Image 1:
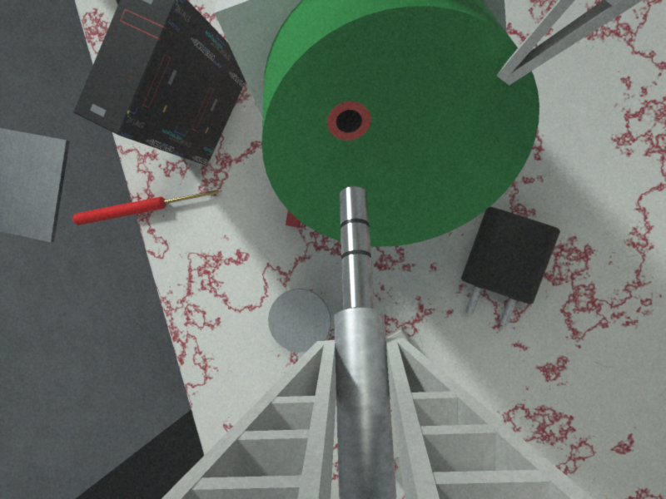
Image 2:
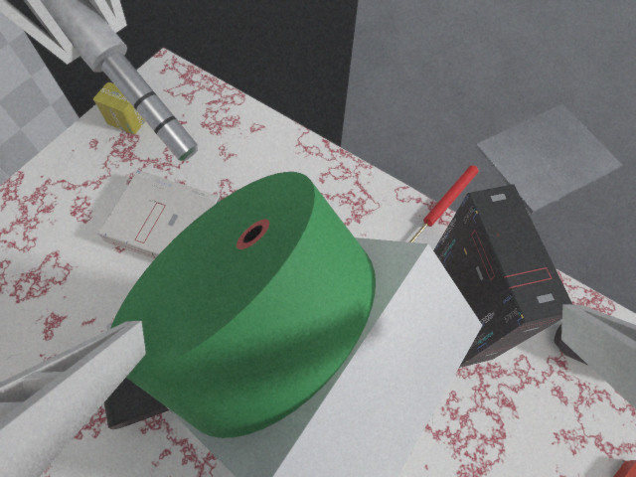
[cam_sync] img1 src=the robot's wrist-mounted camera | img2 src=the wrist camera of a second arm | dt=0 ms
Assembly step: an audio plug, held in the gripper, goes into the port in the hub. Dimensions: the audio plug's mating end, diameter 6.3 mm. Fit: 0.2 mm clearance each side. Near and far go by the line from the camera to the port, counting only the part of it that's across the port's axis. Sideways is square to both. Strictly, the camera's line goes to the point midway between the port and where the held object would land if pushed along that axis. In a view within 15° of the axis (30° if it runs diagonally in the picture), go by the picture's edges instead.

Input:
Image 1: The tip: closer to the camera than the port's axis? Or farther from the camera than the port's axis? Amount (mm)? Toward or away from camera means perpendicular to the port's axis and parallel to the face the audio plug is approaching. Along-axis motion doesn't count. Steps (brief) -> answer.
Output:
Image 1: tip at (353, 190), port at (349, 121)
Image 2: tip at (190, 155), port at (253, 234)
Let g be the gap along the axis, d the offset away from image 1's camera, and s the offset to the right in image 1
s ≈ -2.0 mm
In image 1 it looks 15.3 mm out along the axis: 0.52 g + 0.85 d + 0.01 s = 15.3
In image 2 it looks 25.3 mm out along the axis: 0.92 g + 0.37 d - 0.08 s = 25.3
Solving: g = 26.6 mm, d = 1.7 mm
=> 1.7 mm farther
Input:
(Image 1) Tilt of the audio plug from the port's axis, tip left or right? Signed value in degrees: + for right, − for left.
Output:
6
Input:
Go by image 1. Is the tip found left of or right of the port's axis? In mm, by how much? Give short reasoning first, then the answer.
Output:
Tip at (353, 190), port at (349, 121)
Gap along the axis ≈ 26.6 mm
Pushed straight in, it lands at (342, 128)
Its miss has a component of 7.5 px left
Scale that way ≈ 3.83 px/mm
Offset = 7.5 / 3.83 = 2.0 mm
=> 2.0 mm left
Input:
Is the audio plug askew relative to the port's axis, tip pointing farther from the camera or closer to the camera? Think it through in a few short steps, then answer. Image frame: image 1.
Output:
If it were straight, the audio plug would be seen about 39° from end-on
It's seen about 58° from end-on
Its tail end leans 58 - 39 = 19° farther from the camera, so its tip points closer to the camera
=> Closer
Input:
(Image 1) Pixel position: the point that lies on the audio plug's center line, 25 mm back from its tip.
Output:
(358, 293)
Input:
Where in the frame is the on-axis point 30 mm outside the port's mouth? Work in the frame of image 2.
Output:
(177, 150)
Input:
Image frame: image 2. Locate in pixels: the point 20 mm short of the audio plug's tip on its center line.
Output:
(137, 91)
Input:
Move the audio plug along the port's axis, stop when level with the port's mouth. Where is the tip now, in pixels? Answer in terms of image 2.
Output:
(255, 228)
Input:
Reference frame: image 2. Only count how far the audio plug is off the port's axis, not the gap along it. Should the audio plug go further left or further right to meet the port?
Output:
left
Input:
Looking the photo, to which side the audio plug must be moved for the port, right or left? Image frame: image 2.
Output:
Left
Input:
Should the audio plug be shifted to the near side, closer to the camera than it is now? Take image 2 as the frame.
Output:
Yes
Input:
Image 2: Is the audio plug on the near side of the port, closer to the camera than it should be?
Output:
No
